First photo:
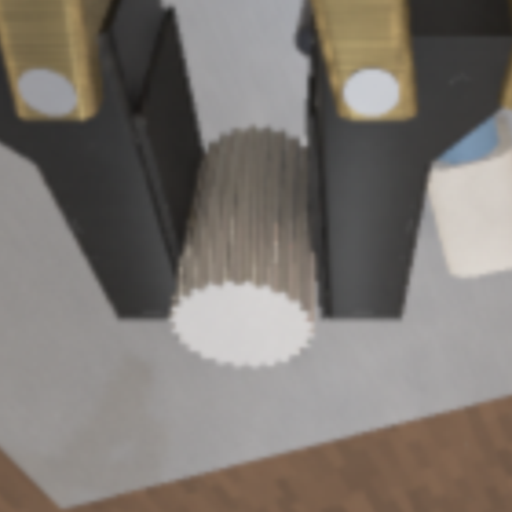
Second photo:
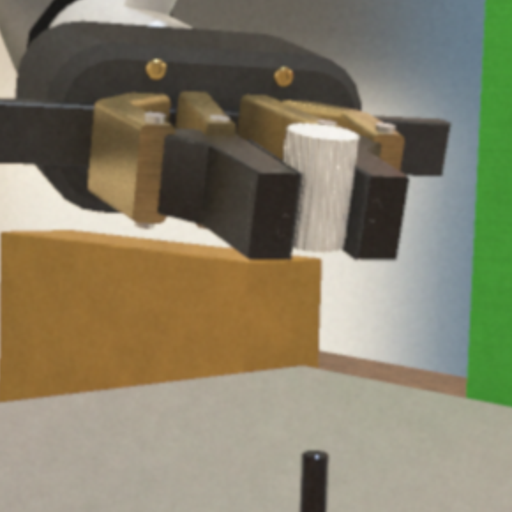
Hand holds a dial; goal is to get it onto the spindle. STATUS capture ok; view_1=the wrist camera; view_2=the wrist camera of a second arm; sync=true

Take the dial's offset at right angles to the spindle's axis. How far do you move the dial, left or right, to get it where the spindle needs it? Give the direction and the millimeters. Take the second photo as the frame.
3.2 mm right

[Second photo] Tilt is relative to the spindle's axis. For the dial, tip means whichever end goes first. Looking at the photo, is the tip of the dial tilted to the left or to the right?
To the left.

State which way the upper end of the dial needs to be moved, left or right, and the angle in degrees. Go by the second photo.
Left, 6 degrees

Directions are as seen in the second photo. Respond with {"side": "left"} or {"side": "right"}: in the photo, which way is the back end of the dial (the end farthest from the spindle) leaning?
{"side": "right"}

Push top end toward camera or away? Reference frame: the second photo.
away

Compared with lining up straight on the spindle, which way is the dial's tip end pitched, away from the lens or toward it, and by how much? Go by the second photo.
Away from the lens, 12°

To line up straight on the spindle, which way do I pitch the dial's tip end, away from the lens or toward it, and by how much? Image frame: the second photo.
Toward the lens, 12°

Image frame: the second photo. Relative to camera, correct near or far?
Far
